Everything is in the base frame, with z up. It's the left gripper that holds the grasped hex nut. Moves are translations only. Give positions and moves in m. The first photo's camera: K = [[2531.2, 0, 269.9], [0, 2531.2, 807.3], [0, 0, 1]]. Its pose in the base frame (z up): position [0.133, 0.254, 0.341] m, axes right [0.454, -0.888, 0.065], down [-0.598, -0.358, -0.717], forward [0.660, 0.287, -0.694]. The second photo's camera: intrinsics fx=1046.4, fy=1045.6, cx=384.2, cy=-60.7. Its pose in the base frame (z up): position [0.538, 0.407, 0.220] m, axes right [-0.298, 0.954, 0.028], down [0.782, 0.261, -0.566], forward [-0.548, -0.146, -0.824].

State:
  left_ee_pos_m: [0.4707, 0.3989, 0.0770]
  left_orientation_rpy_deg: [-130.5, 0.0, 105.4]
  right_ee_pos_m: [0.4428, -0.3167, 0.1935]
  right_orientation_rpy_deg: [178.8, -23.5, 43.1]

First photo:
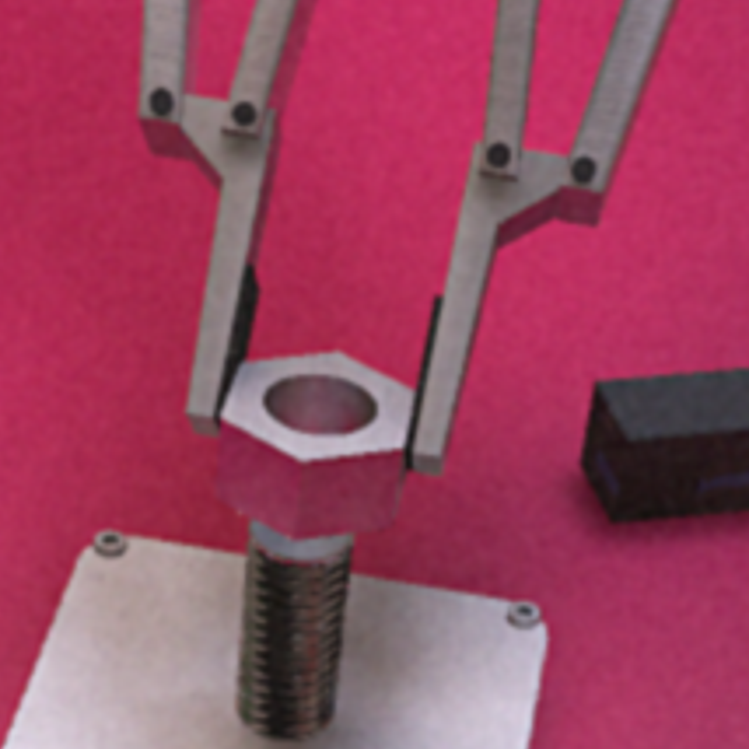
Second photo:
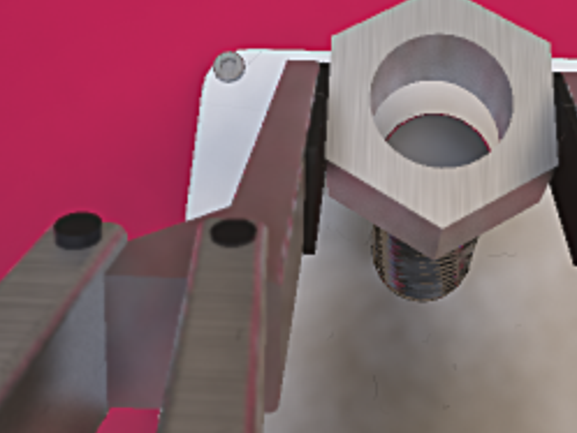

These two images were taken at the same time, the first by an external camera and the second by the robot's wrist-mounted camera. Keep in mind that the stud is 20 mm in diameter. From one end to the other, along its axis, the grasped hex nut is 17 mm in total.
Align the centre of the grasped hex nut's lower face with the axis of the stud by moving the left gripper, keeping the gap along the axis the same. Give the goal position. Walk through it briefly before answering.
Now at [0.4707, 0.3989, 0.0770]
Move by [-0.0003, 0.0011, 0.0000]
x: 0.4707 - 0.0003 = 0.4704
y: 0.3989 + 0.0011 = 0.4000
z: 0.0770 + 0.0000 = 0.0770
So: [0.4704, 0.4000, 0.0770]
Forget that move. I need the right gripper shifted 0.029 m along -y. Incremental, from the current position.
[0.0000, -0.0290, 0.0000]
